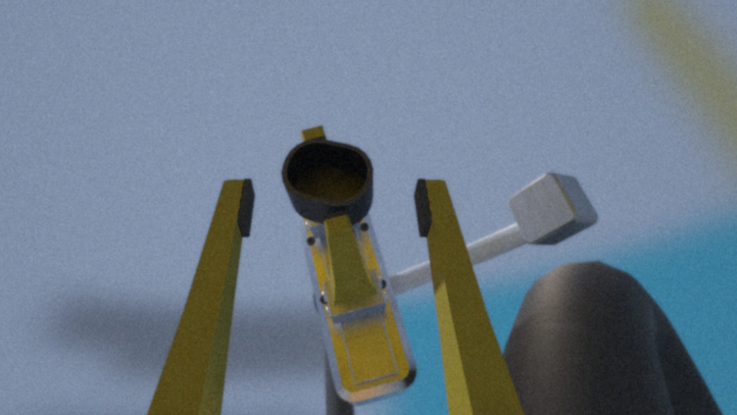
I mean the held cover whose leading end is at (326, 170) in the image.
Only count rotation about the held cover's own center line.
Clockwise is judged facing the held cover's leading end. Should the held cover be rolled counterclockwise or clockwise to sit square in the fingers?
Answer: Counterclockwise
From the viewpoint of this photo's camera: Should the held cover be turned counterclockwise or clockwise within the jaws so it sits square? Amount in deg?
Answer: 30 degrees counterclockwise
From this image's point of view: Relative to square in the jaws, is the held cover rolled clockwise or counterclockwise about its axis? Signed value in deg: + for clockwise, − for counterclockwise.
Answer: 30
